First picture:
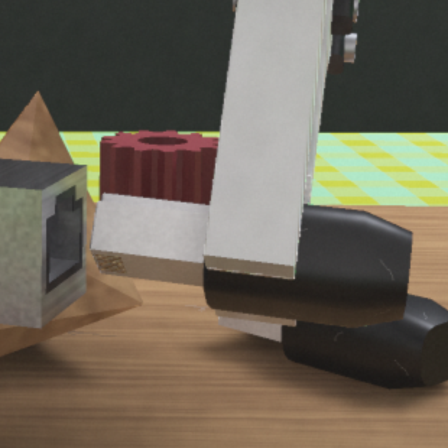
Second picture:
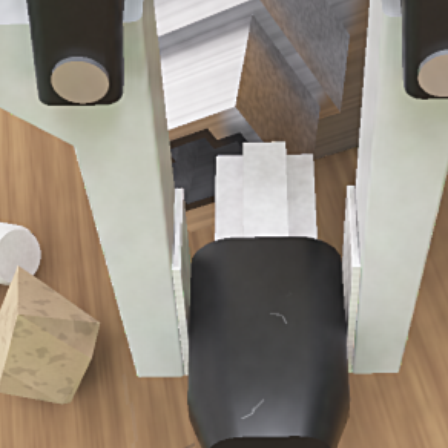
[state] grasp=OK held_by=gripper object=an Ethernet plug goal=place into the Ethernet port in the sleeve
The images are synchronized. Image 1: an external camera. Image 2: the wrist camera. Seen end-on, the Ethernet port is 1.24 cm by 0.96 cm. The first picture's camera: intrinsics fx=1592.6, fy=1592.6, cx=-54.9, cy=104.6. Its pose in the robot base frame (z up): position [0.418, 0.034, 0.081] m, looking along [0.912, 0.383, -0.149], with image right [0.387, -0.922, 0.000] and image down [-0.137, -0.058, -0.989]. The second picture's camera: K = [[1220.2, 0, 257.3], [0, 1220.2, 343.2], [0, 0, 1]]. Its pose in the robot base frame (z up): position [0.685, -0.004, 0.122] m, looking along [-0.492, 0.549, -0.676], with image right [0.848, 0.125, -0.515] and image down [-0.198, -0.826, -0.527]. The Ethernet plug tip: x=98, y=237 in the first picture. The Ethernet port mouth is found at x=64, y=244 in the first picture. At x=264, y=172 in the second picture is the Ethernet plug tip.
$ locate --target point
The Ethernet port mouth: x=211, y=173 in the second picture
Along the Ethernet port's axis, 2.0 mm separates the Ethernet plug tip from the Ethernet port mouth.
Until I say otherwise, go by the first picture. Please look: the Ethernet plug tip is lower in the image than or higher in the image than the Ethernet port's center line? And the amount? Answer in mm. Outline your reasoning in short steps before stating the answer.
Tip at x=98, y=237, Ethernet port at x=64, y=244
Gap along the axis ≈ 2.0 mm
Pushed straight in, it lands at x=83, y=236
Its miss has a component of 9.3 px toward the top of the picture
Scale that way ≈ 7.63 px/mm
Offset = 9.3 / 7.63 = 1.2 mm
=> Higher, 1.2 mm
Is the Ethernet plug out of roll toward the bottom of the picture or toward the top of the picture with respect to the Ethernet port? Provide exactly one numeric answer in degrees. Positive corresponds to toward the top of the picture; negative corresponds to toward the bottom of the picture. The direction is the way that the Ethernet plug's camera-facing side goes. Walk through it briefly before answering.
Across its tip, its midline runs from x=92, y=269 to x=103, y=206
Matched to the Ethernet port, that would run from x=95, y=269 to x=100, y=205
So it's rolled about 30° toward the top of the picture
=> +30
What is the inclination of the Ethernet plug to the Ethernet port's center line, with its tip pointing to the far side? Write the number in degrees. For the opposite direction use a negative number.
-8
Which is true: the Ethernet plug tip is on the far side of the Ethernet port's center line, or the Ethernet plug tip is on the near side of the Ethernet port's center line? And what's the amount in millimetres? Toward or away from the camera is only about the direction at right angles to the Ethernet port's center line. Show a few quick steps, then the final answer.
The first picture: tip at x=98, y=237, Ethernet port at x=64, y=244
The second picture: tip at x=264, y=172, Ethernet port at x=211, y=173
Let g be the gap along the axis, d the offset away from the first picture's camera, and s the offset downward in the first picture
s ≈ -1.2 mm
In the first picture it looks 4.3 mm out along the axis: 0.95 g + 0.31 d = 4.3
In the second picture it looks 6.4 mm across the axis (right is positive): 0.9 d + 0.44 s = 6.4
Solving: g = 2.0 mm, d = 7.7 mm
=> Far side, 7.7 mm
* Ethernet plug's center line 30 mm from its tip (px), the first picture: x=328, y=266
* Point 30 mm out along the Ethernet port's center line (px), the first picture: x=298, y=266
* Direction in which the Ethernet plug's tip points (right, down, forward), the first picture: [-0.96, -0.10, 0.26]
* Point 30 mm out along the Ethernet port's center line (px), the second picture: x=171, y=373
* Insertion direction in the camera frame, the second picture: [0.13, -0.83, 0.55]
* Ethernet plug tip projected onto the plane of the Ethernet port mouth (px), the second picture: x=266, y=160
